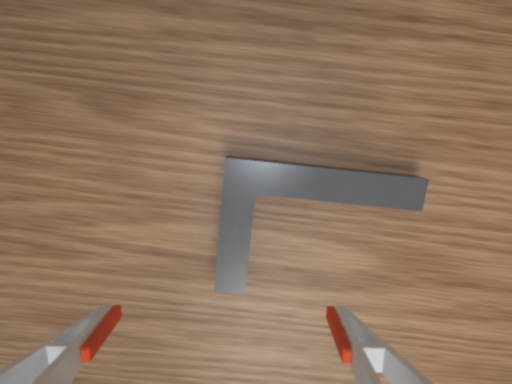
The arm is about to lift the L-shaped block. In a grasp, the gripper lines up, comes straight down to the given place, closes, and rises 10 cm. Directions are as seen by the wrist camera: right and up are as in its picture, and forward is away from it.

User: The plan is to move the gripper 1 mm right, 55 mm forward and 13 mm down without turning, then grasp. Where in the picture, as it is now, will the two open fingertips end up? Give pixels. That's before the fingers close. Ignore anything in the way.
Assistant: (171, 295) and (303, 295)

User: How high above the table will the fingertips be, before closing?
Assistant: 3 mm

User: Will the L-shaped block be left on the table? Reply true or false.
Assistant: true
